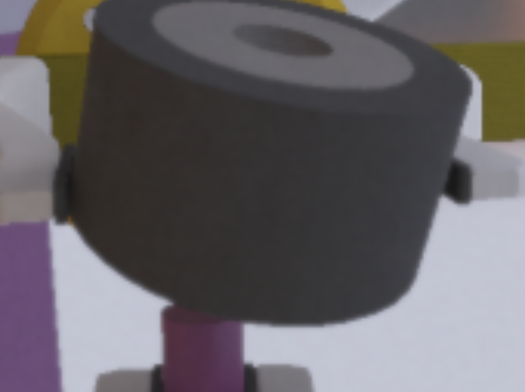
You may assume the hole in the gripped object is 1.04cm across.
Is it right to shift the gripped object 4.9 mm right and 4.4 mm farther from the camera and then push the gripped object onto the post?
Not yet. That move goes the wrong way. Swing the gripped object's back end 11° left and 15° farther from the camera, pivoting on its leading end. Move the gripped object 4.9 mm left and 4.4 mm farther from the camera. Then push it straight on.
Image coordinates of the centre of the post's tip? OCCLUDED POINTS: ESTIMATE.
(201, 311)
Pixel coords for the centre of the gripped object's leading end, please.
(242, 227)
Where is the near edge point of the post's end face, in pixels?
(201, 324)
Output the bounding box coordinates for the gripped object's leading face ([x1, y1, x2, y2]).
[68, 152, 415, 332]
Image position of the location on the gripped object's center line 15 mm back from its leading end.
(269, 101)
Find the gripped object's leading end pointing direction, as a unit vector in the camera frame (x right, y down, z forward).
[-0.17, 0.92, 0.36]
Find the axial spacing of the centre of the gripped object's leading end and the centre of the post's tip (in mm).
10.8
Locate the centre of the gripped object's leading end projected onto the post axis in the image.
(199, 219)
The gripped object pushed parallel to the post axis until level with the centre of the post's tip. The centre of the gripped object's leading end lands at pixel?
(244, 322)
